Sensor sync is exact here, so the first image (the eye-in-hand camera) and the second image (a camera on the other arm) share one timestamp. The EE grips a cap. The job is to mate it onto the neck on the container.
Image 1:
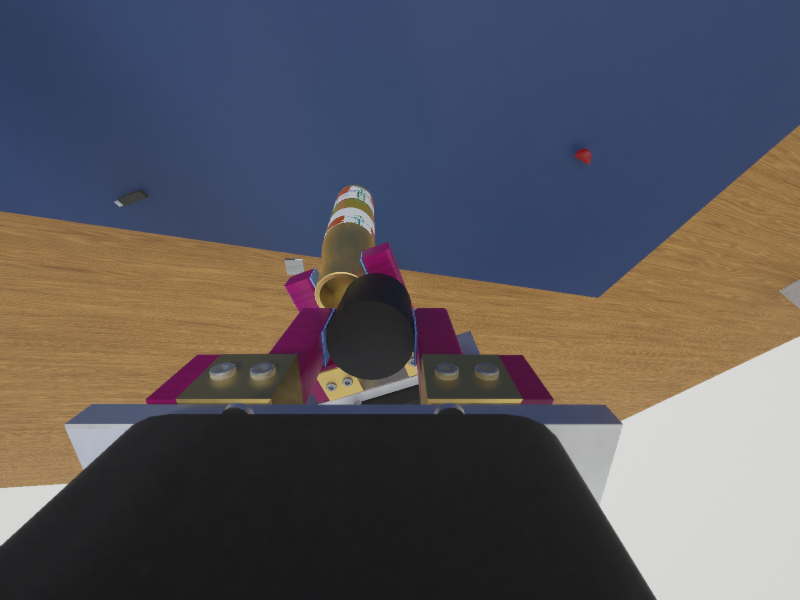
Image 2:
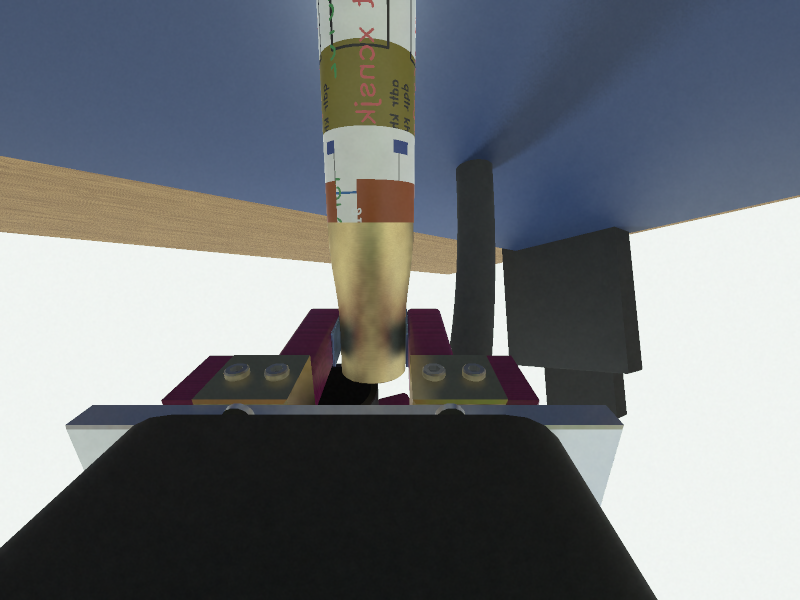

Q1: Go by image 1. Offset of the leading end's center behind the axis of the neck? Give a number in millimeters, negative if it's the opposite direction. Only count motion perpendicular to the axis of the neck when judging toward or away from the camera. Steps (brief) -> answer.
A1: Image 1: leading end at (376, 305), neck at (342, 296)
Image 2: leading end at (336, 388), neck at (373, 369)
Let g be the gap along the axis, d the offset away from image 1's camera, and s the offset to the right in image 1
s ≈ 13.5 mm
In image 1 it looks 1.8 mm out along the axis: 0.53 g + 0.84 d - 0.08 s = 1.8
In image 2 it looks 5.5 mm out along the axis: 0.91 g + 0.39 d + 0.15 s = 5.5
Solving: g = 3.2 mm, d = 1.4 mm
So: 1.4

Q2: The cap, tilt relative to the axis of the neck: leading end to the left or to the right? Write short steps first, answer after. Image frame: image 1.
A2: Leading end at (376, 305)
30 mm back along its center line: (370, 341)
If it were straight, that would be at (378, 358)
The difference has a component of 9.3 px to the left
At about 3.22 px/mm, that's 9.3 / 3.22 = 2.9 mm
Its rear end leans asin(2.9 / 30) = 6° that way, so its leading end points to the right
So: Right

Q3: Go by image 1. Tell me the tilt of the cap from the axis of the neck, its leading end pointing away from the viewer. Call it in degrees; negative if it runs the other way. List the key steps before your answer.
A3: If it were straight, the cap would be seen about 34° from end-on
It's seen about 21° from end-on
Its rear end leans 34 - 21 = 13° toward the viewer, so its leading end points away from the viewer
So: 13
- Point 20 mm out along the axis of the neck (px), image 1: (338, 327)
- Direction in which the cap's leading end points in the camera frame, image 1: [0.00, -0.34, 0.94]
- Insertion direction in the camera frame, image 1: [-0.08, -0.54, 0.84]
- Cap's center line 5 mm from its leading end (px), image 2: (337, 400)
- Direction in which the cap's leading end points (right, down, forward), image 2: [0.00, -0.90, -0.44]
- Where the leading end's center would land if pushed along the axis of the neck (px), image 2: (336, 379)
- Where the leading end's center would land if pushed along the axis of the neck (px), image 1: (376, 301)
